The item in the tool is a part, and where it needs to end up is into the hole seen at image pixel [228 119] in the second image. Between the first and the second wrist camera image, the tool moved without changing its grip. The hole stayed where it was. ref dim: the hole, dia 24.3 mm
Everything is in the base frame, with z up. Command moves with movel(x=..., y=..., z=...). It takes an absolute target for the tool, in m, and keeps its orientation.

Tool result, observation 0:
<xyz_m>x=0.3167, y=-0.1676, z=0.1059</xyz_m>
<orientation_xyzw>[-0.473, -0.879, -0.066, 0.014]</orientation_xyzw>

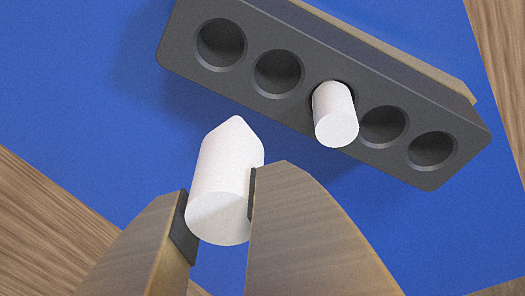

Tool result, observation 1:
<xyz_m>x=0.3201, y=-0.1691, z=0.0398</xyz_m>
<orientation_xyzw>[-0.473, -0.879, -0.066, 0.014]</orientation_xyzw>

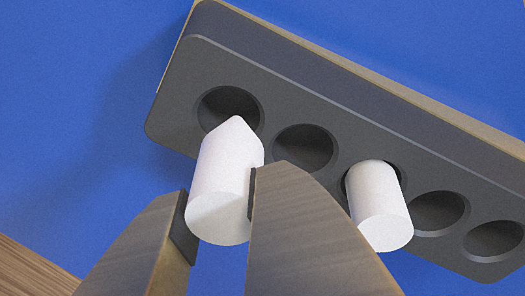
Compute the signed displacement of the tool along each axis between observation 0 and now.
x=0.0034, y=-0.0015, z=-0.0661
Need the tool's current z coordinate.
0.0398 m
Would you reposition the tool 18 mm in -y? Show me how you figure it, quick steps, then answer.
Now at x=0.3201, y=-0.1691, z=0.0398
Move by x=0.0000, y=-0.0180, z=0.0000
x: 0.3201 + 0.0000 = 0.3201
y: -0.1691 - 0.0180 = -0.1871
z: 0.0398 + 0.0000 = 0.0398
So: movel(x=0.3201, y=-0.1871, z=0.0398)
